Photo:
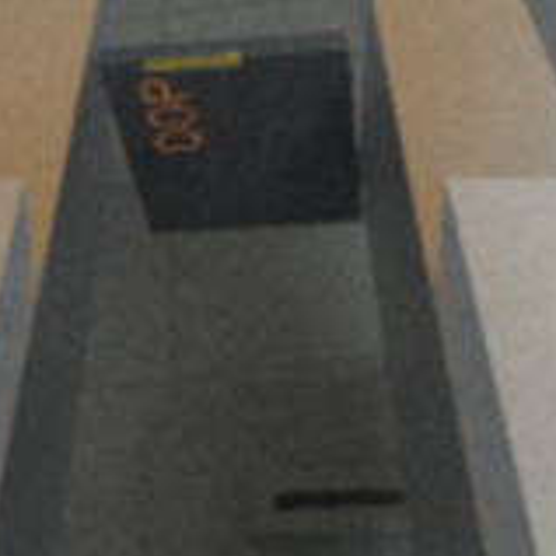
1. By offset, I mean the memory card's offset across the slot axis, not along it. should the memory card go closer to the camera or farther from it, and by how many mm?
closer to the camera, 17 mm
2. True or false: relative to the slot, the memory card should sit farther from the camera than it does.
False
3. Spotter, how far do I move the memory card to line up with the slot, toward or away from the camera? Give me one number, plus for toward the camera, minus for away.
+17 mm
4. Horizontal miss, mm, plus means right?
-8 mm
